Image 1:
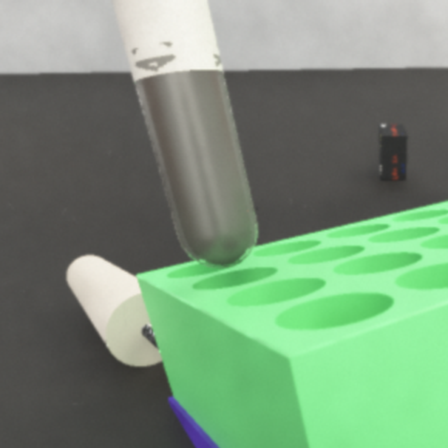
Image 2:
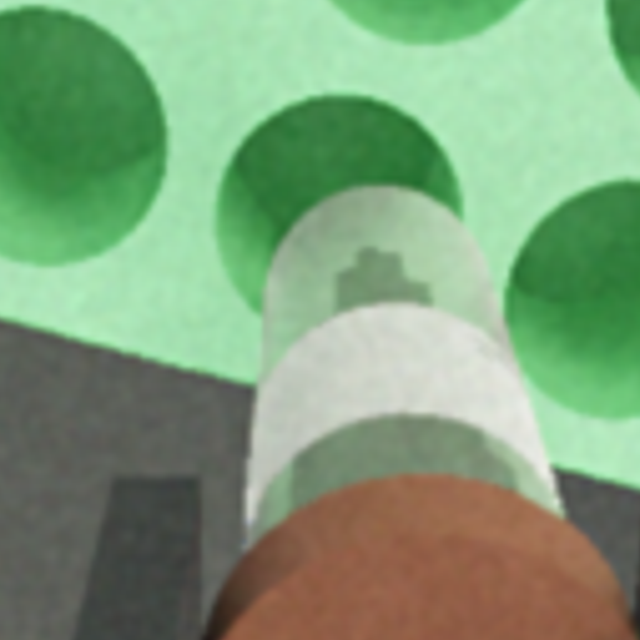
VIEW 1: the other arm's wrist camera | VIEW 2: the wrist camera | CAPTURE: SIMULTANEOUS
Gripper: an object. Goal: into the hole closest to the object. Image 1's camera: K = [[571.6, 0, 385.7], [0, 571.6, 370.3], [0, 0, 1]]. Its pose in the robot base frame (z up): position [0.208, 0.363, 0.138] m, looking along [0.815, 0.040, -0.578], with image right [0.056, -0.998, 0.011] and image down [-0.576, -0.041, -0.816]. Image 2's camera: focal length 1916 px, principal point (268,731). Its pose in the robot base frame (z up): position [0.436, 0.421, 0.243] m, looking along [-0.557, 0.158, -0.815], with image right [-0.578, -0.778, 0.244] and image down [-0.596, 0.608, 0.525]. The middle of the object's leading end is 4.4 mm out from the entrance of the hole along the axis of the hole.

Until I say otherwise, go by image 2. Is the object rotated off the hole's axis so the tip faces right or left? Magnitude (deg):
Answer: 0.0 degrees
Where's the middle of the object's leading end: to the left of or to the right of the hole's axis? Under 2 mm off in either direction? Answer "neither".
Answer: right
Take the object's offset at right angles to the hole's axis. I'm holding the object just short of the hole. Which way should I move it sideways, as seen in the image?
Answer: Left.
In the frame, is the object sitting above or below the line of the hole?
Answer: Below
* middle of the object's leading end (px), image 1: (227,266)
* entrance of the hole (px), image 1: (235,277)
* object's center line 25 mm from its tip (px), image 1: (203,173)
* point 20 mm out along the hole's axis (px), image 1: (218,207)
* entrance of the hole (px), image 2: (339,222)
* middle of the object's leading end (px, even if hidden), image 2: (375,274)
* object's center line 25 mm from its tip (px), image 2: (383,351)
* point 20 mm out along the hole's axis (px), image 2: (341,277)
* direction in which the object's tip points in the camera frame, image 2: [0.02, -0.48, 0.88]
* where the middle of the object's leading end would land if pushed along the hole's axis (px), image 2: (373,262)
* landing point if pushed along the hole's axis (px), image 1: (231,282)
